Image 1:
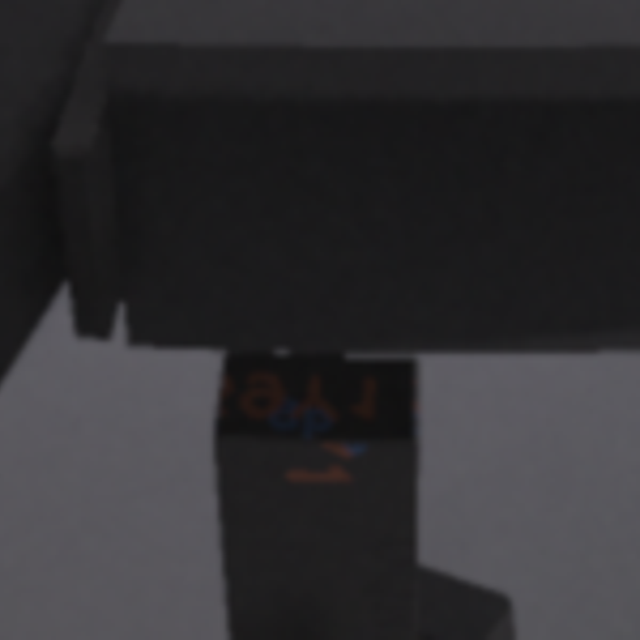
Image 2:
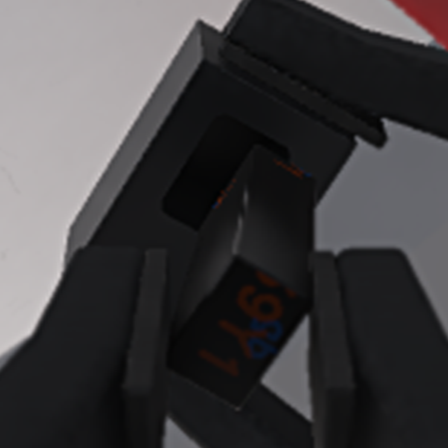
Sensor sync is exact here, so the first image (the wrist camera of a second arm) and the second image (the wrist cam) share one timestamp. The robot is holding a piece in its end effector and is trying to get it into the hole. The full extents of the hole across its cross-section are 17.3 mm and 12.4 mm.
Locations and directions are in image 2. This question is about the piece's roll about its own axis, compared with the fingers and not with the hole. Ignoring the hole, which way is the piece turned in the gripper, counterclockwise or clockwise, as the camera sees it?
It's turned clockwise in the gripper.
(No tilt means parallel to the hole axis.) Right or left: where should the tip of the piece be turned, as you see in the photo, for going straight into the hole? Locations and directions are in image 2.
left
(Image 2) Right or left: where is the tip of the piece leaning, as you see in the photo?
right
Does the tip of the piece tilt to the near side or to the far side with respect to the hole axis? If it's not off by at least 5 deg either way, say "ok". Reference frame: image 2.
far side
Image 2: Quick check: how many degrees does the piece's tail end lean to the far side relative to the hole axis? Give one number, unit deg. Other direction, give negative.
-7
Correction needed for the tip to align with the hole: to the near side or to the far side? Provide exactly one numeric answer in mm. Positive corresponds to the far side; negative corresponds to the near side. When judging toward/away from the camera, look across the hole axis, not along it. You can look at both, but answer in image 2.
0.0
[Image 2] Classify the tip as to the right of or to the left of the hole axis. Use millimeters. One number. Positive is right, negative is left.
3.8
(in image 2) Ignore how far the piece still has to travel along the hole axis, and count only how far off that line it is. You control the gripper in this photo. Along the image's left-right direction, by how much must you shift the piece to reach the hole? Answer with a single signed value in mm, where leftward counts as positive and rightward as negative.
+3.8 mm
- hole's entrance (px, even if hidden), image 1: (352, 254)
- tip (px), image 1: (318, 395)
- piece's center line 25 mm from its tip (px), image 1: (323, 615)
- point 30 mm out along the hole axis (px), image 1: (360, 578)
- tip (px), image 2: (258, 204)
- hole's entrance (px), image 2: (225, 181)
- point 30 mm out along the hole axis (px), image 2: (238, 274)
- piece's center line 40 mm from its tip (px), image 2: (239, 317)
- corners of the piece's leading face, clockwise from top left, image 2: (256, 141), (318, 179), (259, 265), (198, 228)
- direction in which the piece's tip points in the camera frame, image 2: [0.05, -0.13, 0.99]
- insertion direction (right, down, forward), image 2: [-0.07, -0.23, 0.97]
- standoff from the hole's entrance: 10.2 mm
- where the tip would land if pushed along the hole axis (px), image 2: (252, 176)
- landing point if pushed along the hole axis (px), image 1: (314, 274)
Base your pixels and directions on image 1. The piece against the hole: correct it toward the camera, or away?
away
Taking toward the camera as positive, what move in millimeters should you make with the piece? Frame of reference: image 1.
-2.8 mm
